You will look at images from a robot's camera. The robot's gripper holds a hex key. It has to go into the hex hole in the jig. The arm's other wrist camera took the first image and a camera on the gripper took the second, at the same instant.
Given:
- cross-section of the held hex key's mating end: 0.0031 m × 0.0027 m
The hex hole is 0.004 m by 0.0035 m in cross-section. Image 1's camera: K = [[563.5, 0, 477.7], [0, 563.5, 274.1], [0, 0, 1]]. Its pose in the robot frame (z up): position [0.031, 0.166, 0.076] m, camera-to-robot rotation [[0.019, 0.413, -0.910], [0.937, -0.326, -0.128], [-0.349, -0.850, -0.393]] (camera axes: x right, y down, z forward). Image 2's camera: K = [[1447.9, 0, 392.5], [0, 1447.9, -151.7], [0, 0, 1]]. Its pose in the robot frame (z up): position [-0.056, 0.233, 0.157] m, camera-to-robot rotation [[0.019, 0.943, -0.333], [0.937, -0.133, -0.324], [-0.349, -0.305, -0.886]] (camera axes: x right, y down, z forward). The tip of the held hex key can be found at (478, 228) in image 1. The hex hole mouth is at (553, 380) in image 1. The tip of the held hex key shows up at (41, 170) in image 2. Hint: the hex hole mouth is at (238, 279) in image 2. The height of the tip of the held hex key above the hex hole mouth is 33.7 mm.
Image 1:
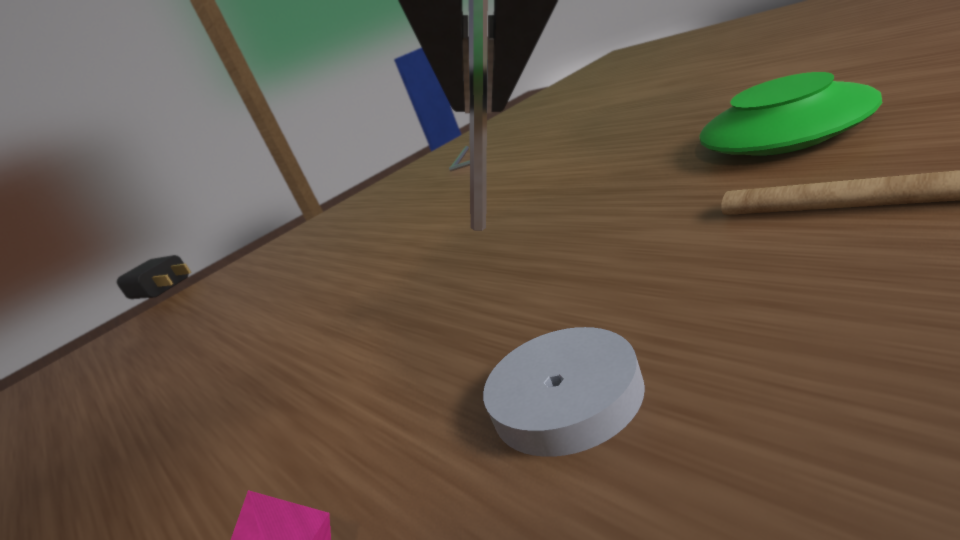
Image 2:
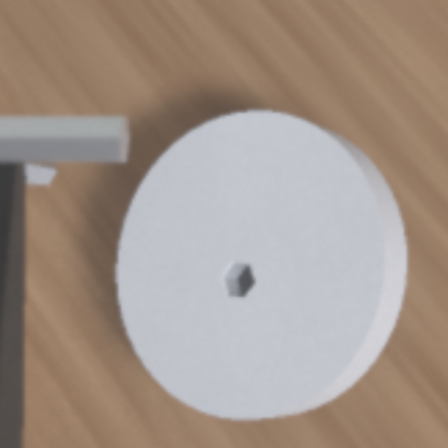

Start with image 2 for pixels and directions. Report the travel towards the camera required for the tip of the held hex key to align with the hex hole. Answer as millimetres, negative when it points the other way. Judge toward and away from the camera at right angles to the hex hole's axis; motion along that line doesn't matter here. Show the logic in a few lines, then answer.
Image 2: tip at (41, 170), hex hole at (238, 279)
Image 1: tip at (478, 228), hex hole at (553, 380)
Let g be the gap along the axis, d the offset away from image 2's camera, and s the offset downward in image 2
s ≈ -7.8 mm
In image 2 it looks 19.3 mm out along the axis: 0.44 g + 0.89 d + 0.05 s = 19.3
In image 1 it looks 32.5 mm out along the axis: 0.81 g + 0.14 d - 0.57 s = 32.5
Solving: g = 33.7 mm, d = 5.5 mm
So: +5.5
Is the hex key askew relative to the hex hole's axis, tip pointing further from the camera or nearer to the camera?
further
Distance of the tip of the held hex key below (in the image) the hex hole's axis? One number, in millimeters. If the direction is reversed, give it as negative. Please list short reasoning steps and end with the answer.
Tip at (41, 170), hex hole at (238, 279)
Gap along the axis ≈ 33.7 mm
Pushed straight in, it lands at (208, 202)
Its miss has a component of 72.2 px toward the top of the picture
Scale that way ≈ 9.28 px/mm
Offset = 72.2 / 9.28 = 7.8 mm
So: -7.8
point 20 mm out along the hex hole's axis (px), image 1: (522, 299)
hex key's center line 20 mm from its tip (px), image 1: (478, 126)
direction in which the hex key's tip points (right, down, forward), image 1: [0.00, 0.88, 0.48]
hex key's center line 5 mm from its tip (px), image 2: (28, 167)
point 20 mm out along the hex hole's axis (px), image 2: (147, 271)
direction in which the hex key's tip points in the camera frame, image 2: [0.00, 0.26, 0.97]
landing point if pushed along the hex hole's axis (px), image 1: (531, 363)
